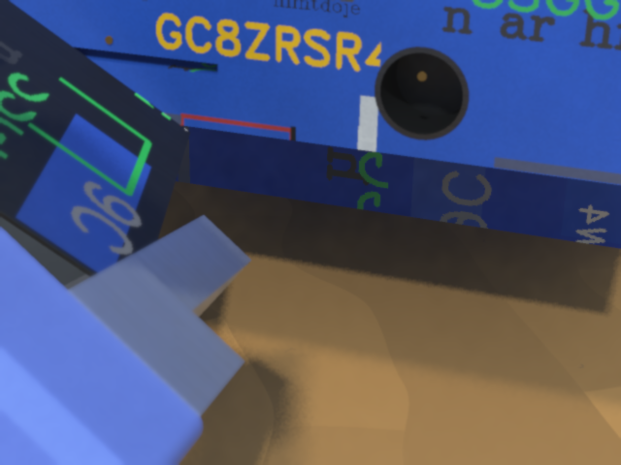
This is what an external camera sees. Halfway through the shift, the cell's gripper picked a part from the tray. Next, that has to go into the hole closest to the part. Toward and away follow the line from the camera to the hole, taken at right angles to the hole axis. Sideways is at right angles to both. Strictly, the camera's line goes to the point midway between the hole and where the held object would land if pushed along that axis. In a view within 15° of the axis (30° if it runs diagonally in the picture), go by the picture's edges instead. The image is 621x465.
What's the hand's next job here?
Tilt the part's rear end 10° up in the image and 15° away from the camera, pivoting on its tip. Roll it 37° counterclockwise, as seen from its rear end. Then slide it straight in.

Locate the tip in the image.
[96, 65]

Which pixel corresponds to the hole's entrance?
[110, 56]

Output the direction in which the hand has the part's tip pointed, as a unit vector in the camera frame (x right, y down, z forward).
[0.01, -0.42, 0.91]

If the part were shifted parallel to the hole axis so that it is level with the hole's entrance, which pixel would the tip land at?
[112, 56]
